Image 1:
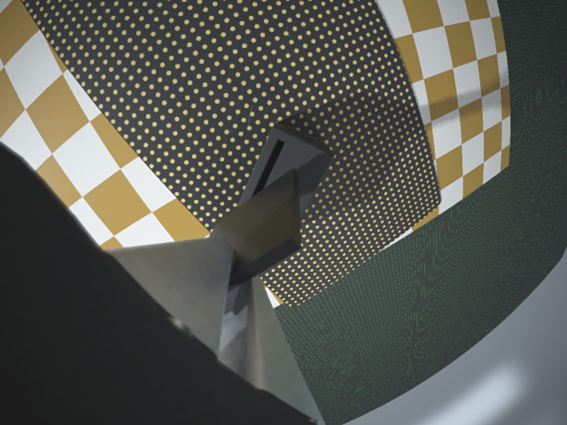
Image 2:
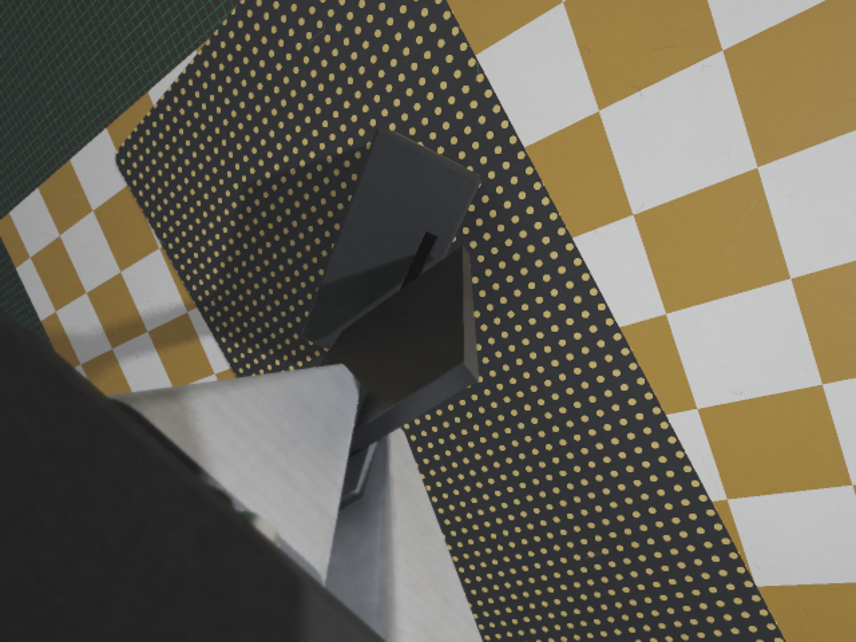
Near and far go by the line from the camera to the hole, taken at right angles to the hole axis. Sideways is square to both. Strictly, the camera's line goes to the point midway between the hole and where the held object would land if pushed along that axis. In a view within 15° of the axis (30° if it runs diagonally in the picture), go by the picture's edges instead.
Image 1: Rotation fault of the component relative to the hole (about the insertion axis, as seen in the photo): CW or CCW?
CW
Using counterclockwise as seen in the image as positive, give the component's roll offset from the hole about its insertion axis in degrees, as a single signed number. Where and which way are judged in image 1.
-29
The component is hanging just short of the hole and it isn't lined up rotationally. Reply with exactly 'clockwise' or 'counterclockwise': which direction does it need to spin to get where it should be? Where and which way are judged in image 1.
counterclockwise
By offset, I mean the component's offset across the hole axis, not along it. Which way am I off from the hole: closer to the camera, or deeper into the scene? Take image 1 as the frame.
Deeper into the scene.
